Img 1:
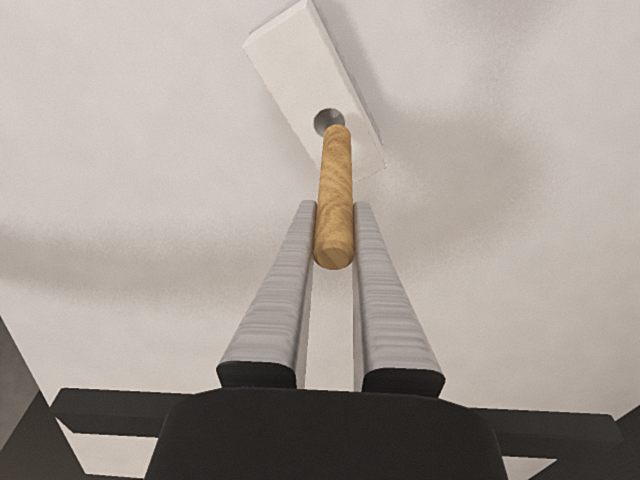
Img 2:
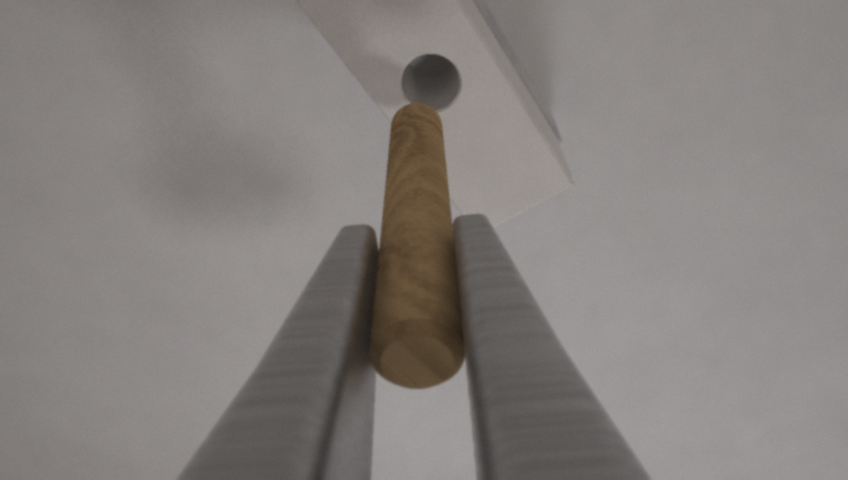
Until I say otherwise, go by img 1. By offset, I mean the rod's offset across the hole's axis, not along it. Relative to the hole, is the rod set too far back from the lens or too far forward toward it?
Too far forward toward the lens, 3 mm.
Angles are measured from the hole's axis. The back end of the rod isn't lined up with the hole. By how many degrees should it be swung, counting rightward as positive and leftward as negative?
+2°
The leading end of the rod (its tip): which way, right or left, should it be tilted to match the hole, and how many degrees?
Left, 2°
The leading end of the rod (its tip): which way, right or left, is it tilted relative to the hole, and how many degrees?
Right, 2°
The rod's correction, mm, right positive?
-4 mm
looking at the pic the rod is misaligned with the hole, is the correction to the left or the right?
to the left
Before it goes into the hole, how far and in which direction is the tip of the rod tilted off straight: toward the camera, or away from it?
2° toward the camera
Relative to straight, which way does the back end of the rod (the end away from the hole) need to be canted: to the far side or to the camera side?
Camera side
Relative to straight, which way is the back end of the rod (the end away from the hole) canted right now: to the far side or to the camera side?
Far side
